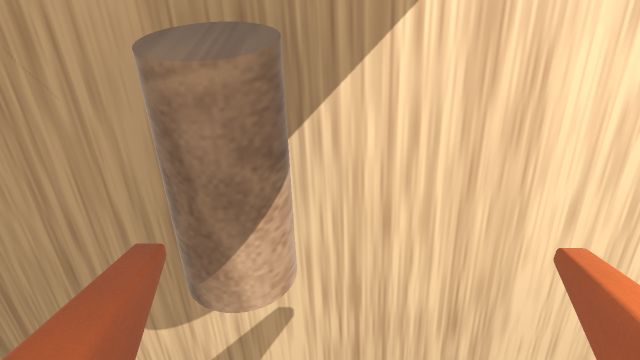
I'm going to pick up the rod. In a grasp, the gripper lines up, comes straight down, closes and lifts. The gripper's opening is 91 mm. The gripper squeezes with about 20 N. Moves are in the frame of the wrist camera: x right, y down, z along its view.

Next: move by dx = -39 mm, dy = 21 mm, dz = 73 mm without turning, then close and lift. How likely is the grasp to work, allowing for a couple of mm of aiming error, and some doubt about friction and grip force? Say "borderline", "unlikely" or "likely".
unlikely
